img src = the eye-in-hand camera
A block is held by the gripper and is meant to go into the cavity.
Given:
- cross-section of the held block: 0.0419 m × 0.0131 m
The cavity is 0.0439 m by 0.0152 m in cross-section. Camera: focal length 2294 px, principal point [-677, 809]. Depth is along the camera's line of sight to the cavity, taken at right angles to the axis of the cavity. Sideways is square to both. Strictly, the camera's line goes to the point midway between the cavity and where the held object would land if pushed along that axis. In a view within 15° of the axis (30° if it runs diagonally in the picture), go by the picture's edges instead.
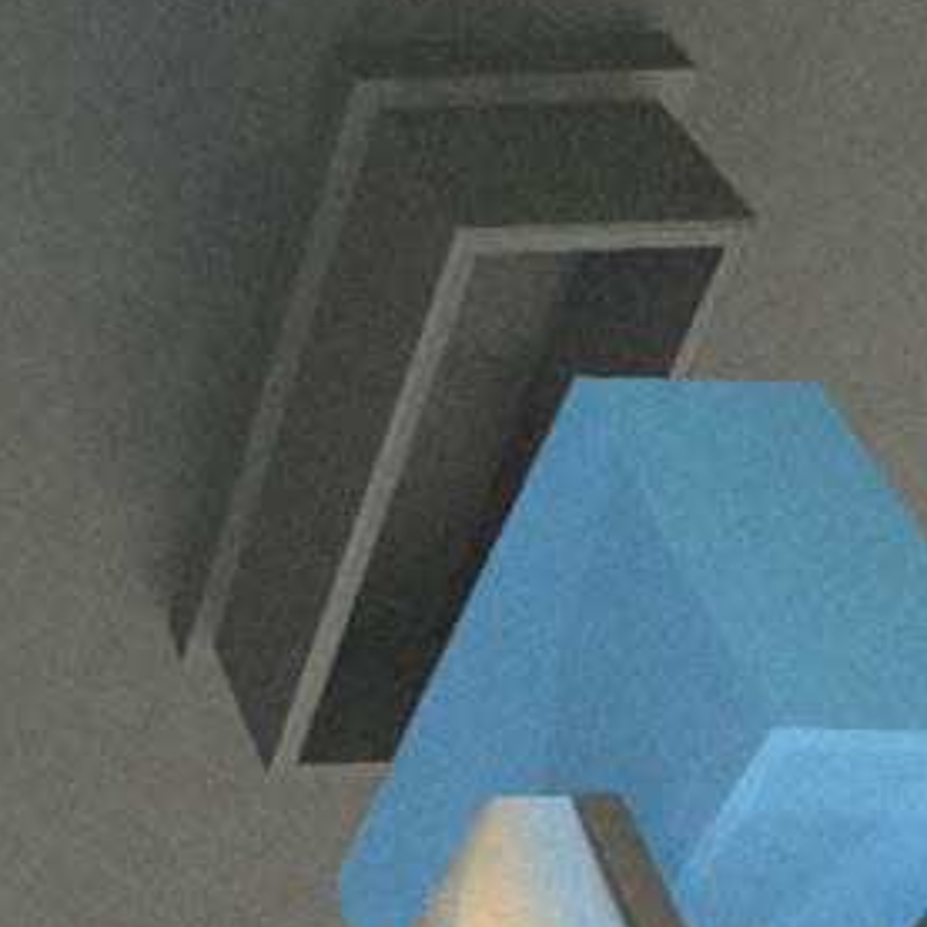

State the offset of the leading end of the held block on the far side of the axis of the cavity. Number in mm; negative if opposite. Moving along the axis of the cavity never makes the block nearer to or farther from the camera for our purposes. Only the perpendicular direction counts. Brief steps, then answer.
Leading end at [546, 652], cavity at [489, 531]
Gap along the axis ≈ 17.9 mm
Pushed straight in, it lands at [446, 479]
Its miss has a component of 66.1 px towards the camera
Scale that way ≈ 10.59 px/mm
Offset = 66.1 / 10.59 = 6.2 mm
Answer: -6.2

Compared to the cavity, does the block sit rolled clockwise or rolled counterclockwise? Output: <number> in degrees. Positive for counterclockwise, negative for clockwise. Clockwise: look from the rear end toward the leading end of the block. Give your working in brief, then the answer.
Across its leading end, its midline runs from [450, 650] to [642, 655]
Matched to the cavity, that would run from [449, 652] to [643, 652]
So it's rolled about 2° clockwise
Answer: -2

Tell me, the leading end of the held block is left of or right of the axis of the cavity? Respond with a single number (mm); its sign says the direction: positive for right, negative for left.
-0.7

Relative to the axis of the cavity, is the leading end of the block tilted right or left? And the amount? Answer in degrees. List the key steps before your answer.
Leading end at [546, 652]
10 mm back along its center line: [601, 767]
If it were straight, that would be at [610, 764]
The difference has a component of 9.3 px left
At about 19.08 px/mm, that's 9.3 / 19.08 = 0.5 mm
Its rear end leans asin(0.5 / 10) = 3° that way, so its leading end points right
Answer: 3° right
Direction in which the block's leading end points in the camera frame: [0.04, -0.72, 0.69]
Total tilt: 3°
